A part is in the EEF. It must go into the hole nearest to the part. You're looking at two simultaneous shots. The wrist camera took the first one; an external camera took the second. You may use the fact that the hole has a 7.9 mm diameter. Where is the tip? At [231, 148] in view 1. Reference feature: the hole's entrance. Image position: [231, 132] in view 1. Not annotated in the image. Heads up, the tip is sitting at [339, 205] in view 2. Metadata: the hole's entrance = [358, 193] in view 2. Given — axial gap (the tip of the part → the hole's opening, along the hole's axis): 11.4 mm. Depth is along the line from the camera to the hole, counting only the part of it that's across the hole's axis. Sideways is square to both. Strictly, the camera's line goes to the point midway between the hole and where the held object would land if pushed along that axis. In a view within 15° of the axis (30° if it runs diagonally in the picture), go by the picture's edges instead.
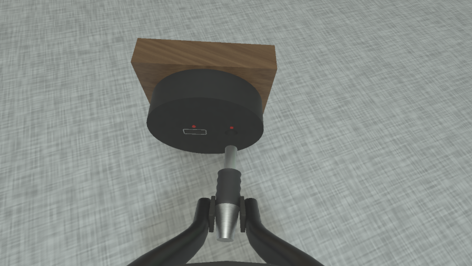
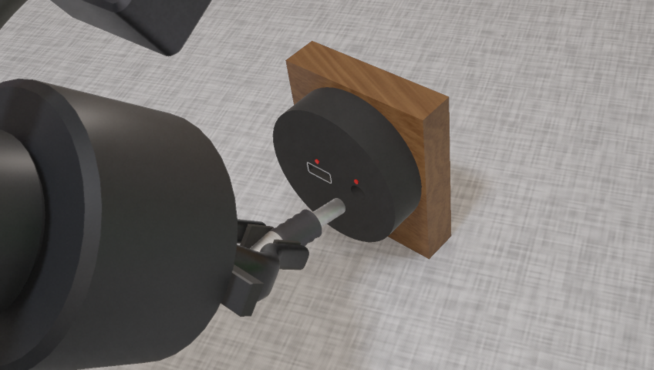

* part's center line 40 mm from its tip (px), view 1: [226, 219]
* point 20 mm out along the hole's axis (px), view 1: [230, 164]
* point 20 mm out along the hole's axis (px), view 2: [326, 222]
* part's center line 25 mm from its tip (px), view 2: [294, 233]
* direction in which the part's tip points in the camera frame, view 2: [0.71, -0.43, 0.56]
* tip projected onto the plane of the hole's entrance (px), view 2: [357, 189]
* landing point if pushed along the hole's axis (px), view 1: [231, 130]
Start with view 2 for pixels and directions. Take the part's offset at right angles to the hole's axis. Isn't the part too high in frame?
Yes
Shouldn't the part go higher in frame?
No
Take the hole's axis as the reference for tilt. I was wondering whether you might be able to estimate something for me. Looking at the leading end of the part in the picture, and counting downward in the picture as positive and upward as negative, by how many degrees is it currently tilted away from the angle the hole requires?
+8°
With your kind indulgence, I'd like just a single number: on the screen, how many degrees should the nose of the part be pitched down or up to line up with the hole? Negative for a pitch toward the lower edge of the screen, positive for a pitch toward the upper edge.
+8°
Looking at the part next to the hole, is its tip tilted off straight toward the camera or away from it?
Its tip is tilted off away from the camera.
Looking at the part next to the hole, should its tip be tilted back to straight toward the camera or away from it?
Its tip should be tilted back toward the camera.
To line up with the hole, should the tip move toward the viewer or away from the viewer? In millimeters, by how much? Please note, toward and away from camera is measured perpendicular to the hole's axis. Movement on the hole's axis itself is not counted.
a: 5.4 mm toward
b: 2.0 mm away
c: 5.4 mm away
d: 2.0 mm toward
b
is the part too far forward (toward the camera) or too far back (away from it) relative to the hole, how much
too far forward, 2.0 mm
